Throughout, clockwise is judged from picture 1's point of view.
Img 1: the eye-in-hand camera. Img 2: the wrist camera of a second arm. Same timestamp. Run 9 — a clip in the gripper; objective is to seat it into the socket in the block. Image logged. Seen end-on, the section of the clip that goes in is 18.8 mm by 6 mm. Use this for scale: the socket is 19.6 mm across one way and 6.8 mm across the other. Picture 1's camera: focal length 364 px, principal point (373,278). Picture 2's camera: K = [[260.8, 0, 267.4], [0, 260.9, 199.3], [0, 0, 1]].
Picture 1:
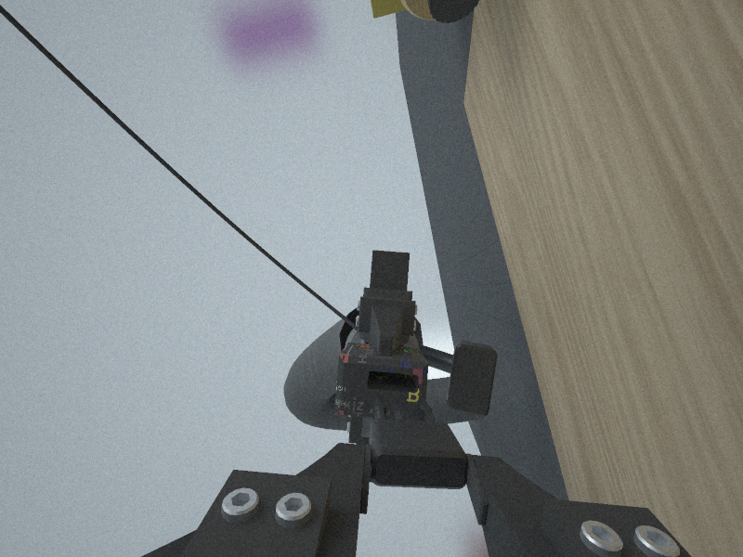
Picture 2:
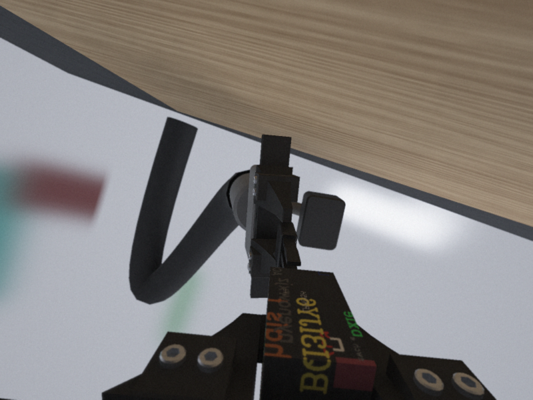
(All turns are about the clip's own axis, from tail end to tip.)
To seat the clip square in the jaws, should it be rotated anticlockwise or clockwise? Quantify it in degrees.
1 degree clockwise
